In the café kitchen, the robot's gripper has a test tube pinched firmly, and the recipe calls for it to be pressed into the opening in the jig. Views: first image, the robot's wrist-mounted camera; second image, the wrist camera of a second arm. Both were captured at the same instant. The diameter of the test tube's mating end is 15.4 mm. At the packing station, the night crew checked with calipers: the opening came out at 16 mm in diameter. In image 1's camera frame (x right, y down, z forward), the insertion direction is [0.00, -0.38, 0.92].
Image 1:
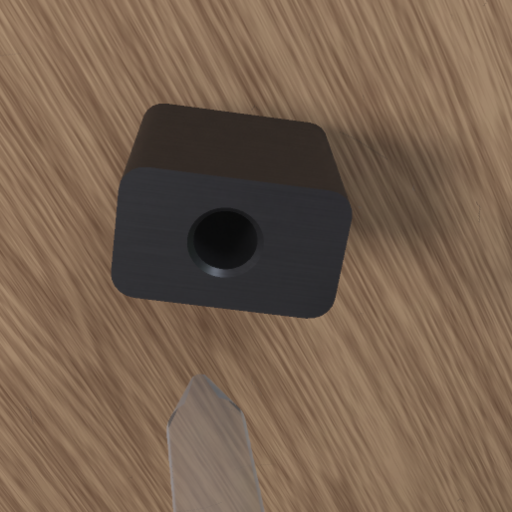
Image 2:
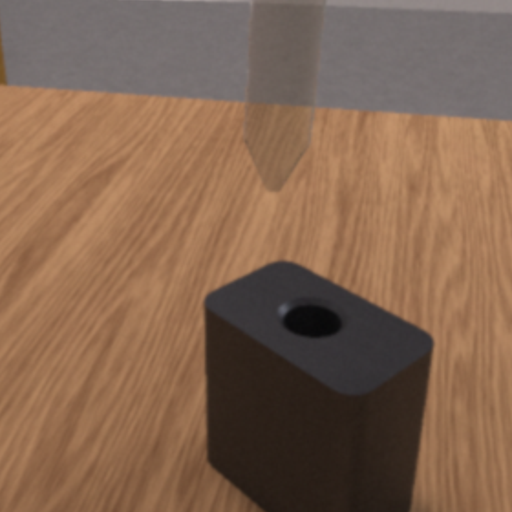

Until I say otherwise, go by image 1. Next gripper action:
Swing the test tube's rear end 8° left and 5° toward the camera, pivoting on its tip. Move the test tube 4.5 mm right and 12.6 mm toward the camera. Then guide it straight in.
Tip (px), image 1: [199, 381]
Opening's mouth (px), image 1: [225, 243]
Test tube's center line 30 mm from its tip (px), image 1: [215, 492]
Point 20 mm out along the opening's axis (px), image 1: [224, 280]
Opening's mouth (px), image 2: [312, 316]
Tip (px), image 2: [273, 187]
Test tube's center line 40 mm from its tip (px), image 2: [285, 32]
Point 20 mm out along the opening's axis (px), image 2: [315, 252]
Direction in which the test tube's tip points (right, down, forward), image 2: [-0.01, 0.81, 0.59]
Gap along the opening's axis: 41.5 mm
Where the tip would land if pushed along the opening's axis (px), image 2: [269, 330]
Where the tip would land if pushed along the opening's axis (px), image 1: [205, 287]

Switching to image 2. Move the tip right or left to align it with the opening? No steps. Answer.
Right

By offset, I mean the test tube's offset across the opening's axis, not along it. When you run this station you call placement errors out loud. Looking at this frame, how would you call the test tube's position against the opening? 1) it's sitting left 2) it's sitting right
1
